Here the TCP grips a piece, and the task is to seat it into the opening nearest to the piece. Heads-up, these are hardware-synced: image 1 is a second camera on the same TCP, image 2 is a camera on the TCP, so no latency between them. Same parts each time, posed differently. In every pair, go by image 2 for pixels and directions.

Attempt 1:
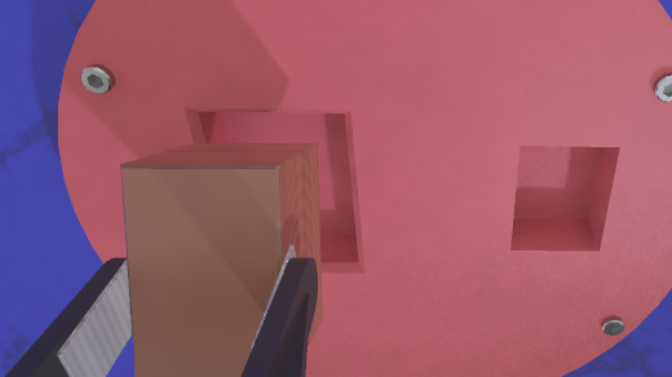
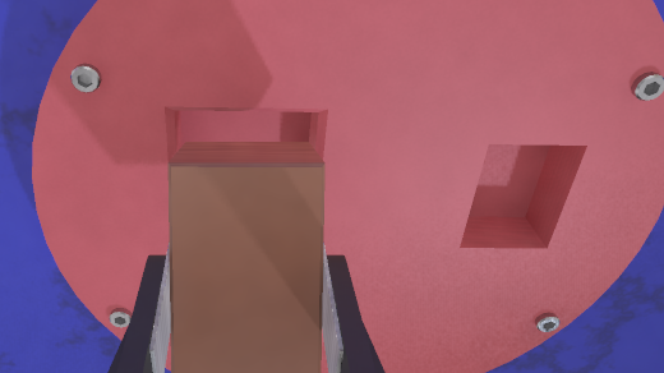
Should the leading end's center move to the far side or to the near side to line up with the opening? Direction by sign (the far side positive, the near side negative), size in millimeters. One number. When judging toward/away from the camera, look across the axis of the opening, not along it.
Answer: +4.6
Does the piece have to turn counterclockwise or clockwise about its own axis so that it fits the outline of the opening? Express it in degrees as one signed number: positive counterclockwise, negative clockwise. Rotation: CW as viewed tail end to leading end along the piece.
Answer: -1
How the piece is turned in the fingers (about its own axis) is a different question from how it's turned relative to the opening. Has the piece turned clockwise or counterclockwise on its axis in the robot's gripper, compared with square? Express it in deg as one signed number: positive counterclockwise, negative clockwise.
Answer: 0
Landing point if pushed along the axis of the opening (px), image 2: (247, 181)

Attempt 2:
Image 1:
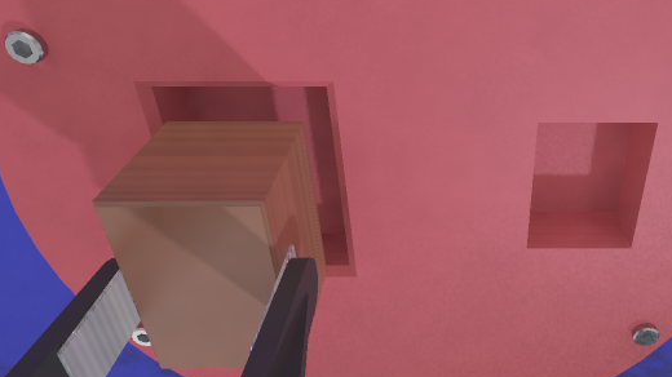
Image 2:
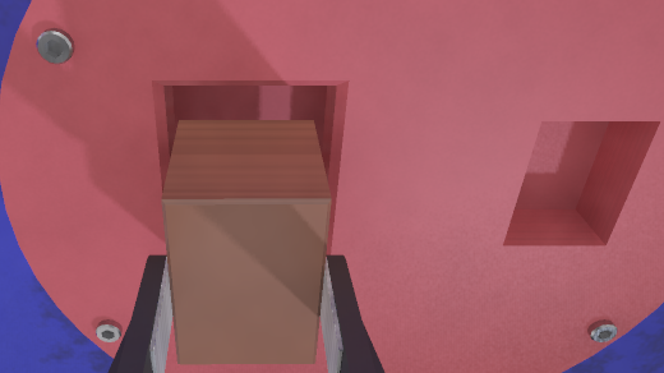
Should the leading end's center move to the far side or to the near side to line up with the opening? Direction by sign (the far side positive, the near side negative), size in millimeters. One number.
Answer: -2.4
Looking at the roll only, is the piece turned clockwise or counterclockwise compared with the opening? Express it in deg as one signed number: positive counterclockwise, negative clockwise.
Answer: 0
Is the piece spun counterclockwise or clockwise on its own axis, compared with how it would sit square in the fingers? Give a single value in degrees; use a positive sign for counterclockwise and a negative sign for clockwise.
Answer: 0
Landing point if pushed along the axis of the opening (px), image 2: (246, 196)

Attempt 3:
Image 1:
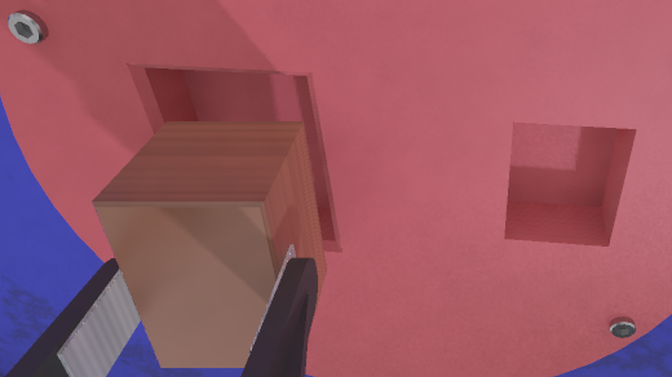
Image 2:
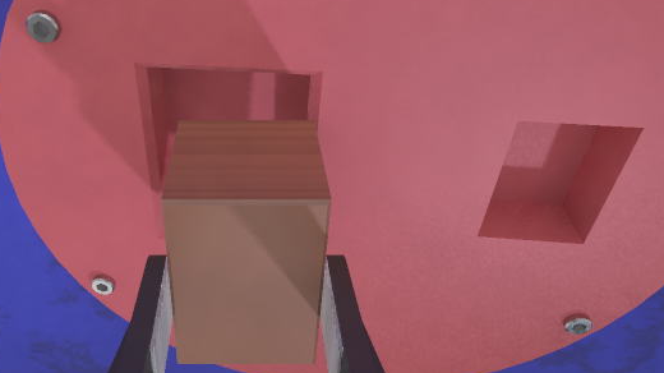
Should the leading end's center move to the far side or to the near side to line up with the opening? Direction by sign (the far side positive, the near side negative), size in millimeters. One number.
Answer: -1.8
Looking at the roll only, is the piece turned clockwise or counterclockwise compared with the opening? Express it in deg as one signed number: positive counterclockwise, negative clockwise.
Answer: 0
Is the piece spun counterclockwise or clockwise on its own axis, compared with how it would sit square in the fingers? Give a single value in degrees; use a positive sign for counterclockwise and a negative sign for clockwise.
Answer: 0
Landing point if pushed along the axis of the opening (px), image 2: (249, 175)

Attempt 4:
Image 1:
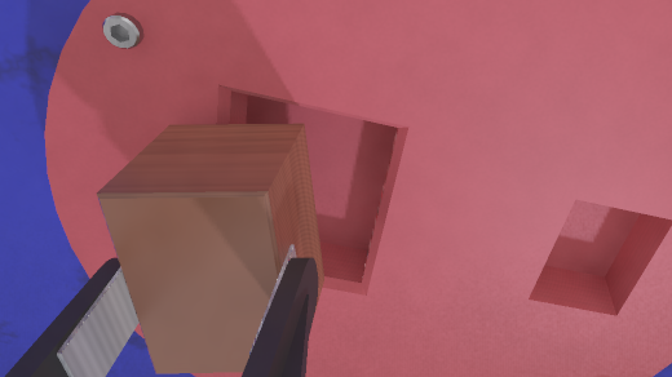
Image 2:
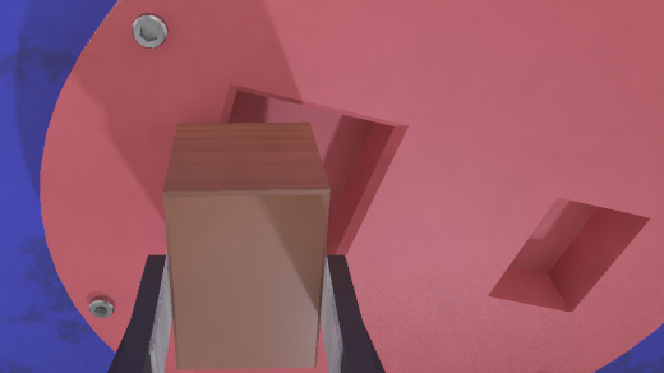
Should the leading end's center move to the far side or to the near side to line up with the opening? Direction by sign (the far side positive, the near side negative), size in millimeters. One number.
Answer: +2.4
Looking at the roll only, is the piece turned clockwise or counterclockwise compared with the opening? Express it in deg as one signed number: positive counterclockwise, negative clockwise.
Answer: +14
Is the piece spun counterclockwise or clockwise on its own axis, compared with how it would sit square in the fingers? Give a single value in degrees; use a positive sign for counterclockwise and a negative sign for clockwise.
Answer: 0
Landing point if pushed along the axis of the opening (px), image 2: (244, 194)

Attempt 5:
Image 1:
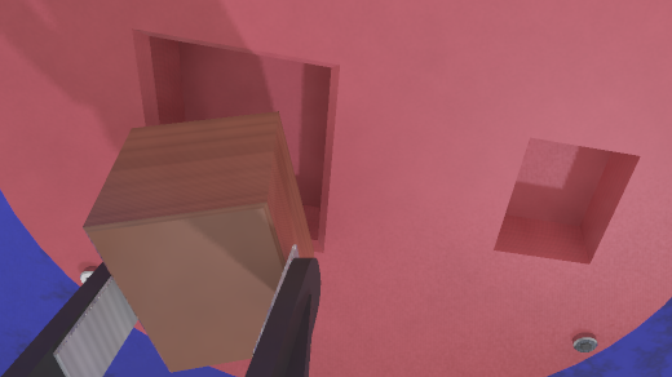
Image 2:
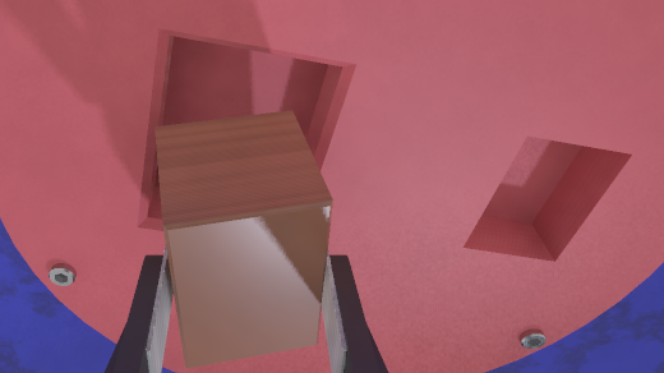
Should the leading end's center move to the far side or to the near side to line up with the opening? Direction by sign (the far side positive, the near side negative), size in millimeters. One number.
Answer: -7.4
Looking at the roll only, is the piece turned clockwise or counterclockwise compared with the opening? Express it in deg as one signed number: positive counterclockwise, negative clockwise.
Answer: +12
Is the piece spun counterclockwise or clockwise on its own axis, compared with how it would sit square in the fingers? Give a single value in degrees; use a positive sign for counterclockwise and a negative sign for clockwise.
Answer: +1
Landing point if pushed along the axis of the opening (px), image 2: (229, 179)
